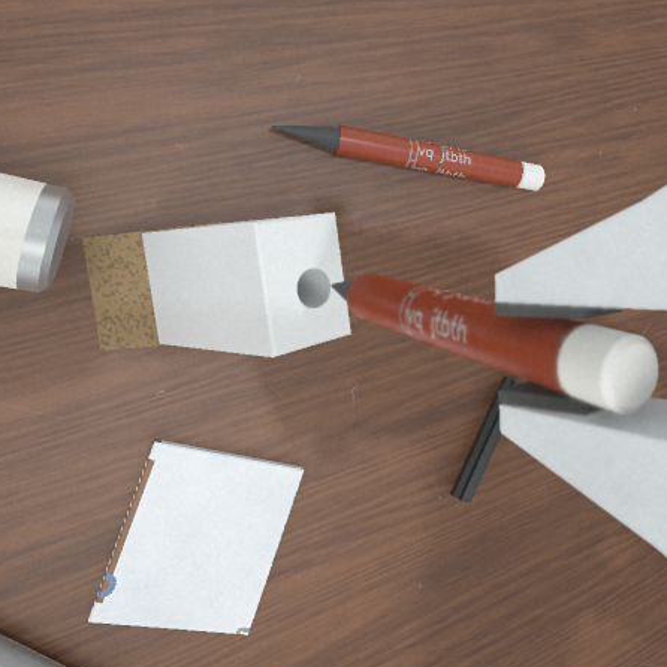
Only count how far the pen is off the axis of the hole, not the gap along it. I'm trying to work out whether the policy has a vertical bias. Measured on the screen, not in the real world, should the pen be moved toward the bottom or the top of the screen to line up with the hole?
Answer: Bottom
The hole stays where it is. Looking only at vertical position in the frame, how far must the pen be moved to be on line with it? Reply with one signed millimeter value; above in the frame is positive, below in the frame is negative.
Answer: -0.8 mm
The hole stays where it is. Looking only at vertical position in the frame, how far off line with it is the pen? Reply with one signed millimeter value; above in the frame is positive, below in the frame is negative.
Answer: +0.8 mm
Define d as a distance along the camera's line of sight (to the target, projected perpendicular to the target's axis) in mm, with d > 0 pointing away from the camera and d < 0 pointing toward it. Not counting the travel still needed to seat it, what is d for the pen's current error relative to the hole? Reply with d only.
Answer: -4.6
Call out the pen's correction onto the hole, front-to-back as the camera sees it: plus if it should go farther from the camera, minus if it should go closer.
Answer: +4.6 mm
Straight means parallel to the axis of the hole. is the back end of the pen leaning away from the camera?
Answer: no
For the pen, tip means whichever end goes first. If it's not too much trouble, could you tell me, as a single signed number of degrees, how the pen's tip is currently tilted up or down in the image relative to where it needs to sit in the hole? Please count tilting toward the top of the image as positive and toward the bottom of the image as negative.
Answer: +6.3°
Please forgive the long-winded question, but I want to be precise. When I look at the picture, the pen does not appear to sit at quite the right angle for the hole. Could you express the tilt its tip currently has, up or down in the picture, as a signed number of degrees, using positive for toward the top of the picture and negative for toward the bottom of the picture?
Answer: +6.3°
